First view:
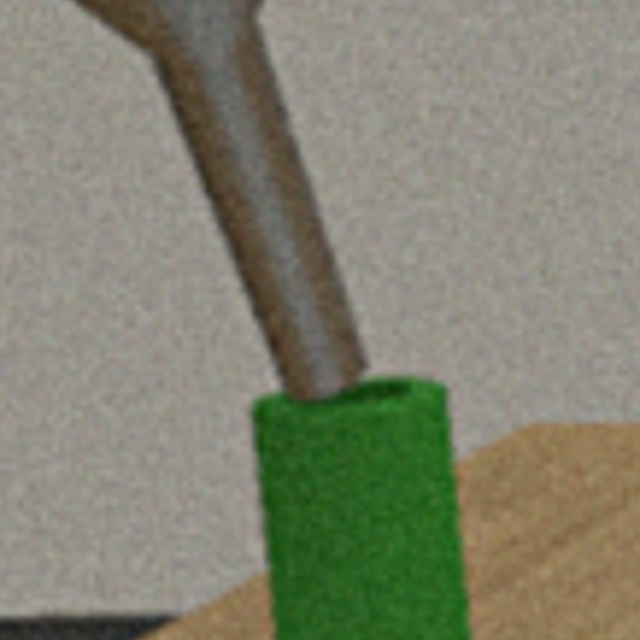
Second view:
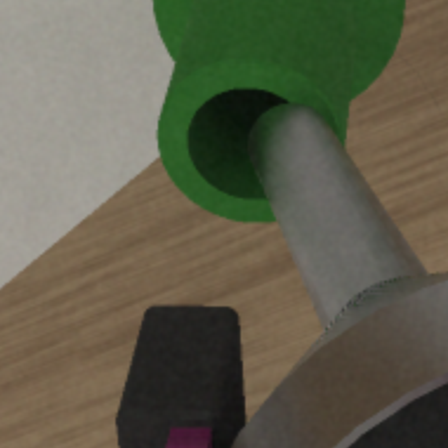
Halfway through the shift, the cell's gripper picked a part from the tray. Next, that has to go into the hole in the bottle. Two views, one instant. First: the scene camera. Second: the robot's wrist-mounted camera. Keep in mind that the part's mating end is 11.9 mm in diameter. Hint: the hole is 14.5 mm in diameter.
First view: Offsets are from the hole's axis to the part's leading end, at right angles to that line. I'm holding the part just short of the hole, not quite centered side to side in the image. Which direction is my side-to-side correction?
Rightward.
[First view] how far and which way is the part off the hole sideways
2.1 mm left
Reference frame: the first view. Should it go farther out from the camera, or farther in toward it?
Farther out from the camera, 4.7 mm.
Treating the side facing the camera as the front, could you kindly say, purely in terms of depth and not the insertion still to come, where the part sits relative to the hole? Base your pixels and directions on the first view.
In front of it
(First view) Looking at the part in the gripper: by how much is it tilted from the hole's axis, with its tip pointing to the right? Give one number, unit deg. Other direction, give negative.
13
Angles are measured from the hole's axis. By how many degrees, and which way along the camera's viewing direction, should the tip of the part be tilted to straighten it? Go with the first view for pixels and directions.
13° toward the camera
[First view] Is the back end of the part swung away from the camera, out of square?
No
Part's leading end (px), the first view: (326, 377)
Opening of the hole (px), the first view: (348, 394)
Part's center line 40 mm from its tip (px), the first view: (203, 38)
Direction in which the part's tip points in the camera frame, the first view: [0.25, 0.85, 0.45]
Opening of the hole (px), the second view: (250, 144)
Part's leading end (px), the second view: (289, 141)
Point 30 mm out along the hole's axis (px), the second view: (221, 289)
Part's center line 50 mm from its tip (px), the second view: (423, 389)
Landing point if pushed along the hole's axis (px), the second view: (291, 129)
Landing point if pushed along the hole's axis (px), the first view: (329, 403)
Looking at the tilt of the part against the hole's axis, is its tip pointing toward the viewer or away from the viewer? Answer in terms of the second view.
Away
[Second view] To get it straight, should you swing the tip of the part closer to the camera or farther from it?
closer
